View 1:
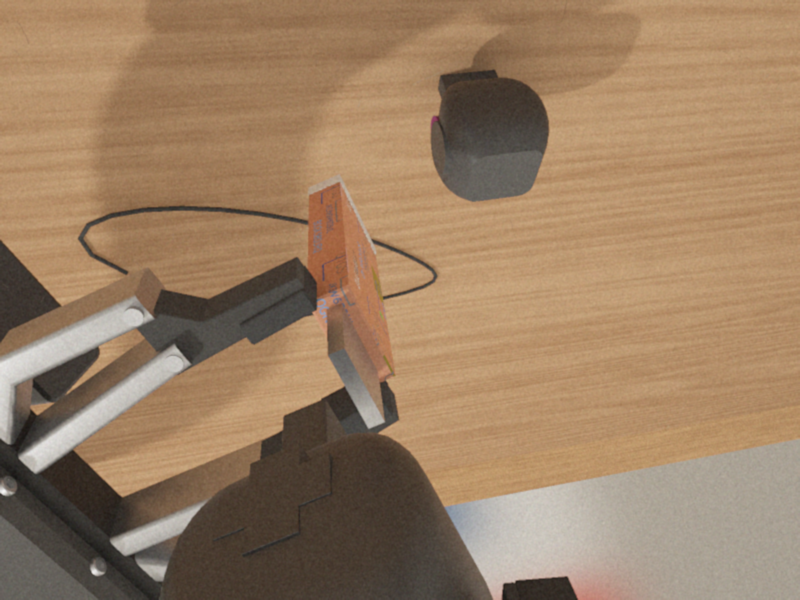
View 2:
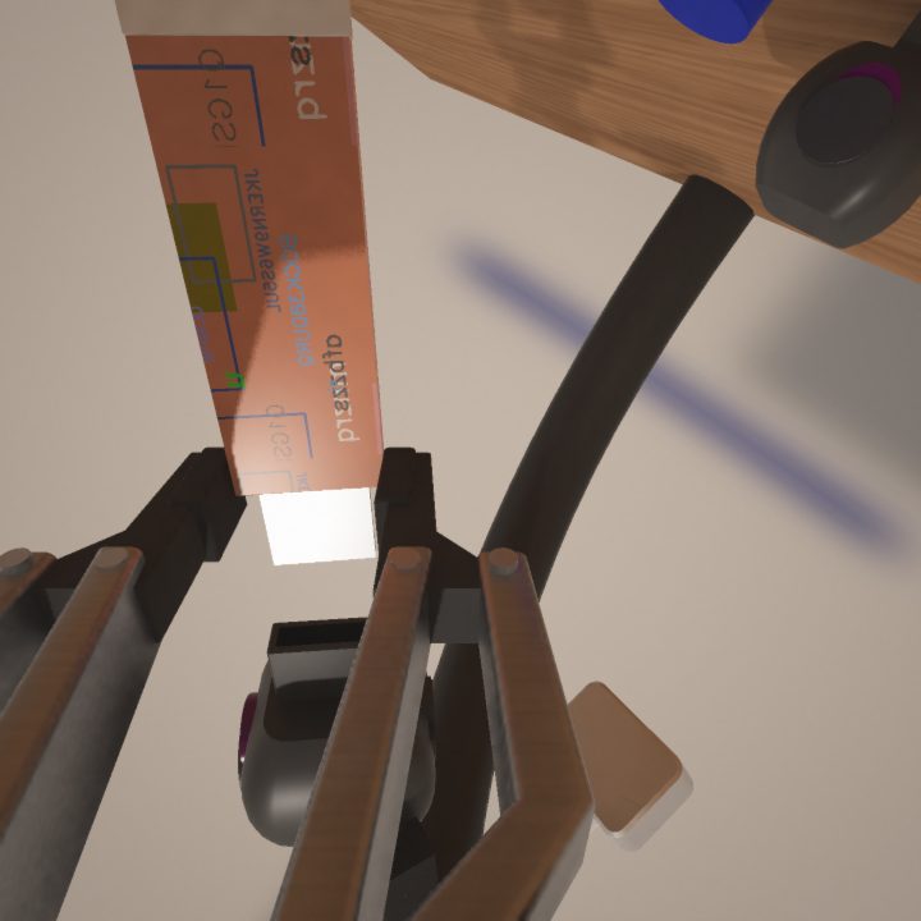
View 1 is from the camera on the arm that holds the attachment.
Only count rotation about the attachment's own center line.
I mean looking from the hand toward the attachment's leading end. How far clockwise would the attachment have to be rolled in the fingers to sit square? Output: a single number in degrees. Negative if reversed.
+23
